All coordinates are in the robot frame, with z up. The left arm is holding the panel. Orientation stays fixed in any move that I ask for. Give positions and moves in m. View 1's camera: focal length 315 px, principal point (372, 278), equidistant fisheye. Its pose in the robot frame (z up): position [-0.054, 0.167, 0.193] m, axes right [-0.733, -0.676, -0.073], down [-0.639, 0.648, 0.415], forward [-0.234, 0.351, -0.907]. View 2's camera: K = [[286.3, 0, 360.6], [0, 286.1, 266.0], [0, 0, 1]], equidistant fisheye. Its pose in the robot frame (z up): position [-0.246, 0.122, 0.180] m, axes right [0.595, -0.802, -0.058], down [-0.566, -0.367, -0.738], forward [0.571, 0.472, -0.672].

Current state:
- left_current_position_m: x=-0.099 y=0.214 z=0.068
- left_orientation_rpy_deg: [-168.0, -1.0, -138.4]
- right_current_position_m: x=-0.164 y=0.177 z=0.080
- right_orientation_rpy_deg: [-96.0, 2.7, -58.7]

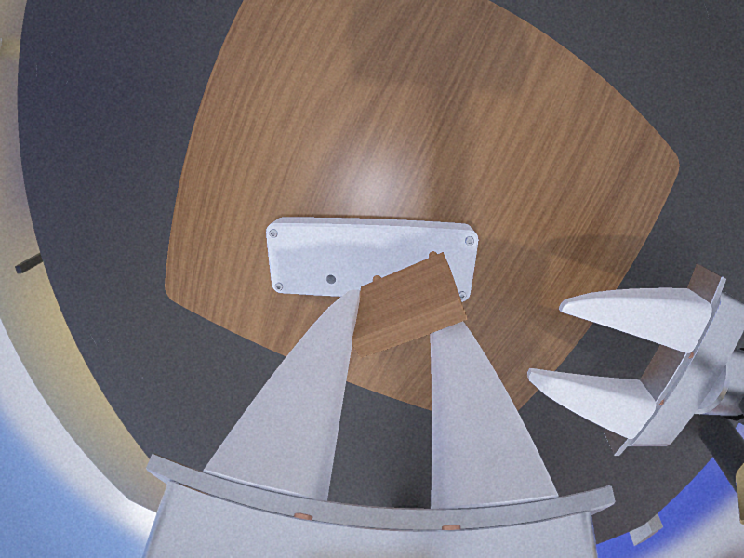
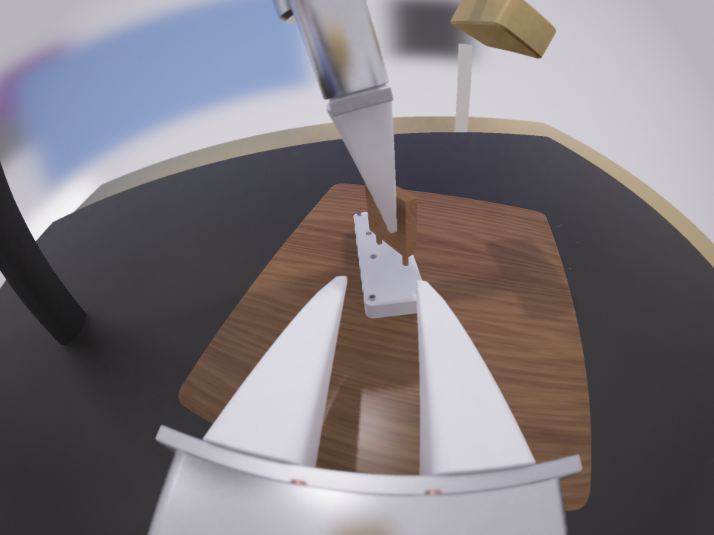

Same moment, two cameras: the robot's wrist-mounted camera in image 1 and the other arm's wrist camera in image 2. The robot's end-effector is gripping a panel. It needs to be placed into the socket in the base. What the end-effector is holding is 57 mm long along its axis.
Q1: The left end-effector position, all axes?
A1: x=-0.099 y=0.214 z=0.068
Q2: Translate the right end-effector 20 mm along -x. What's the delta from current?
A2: x=-0.020 y=0.000 z=0.000
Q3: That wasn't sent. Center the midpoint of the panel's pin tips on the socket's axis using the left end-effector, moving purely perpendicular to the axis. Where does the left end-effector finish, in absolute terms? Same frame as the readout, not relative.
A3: x=-0.089 y=0.241 z=0.068
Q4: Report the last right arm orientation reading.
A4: [-96.0, 2.7, -58.7]
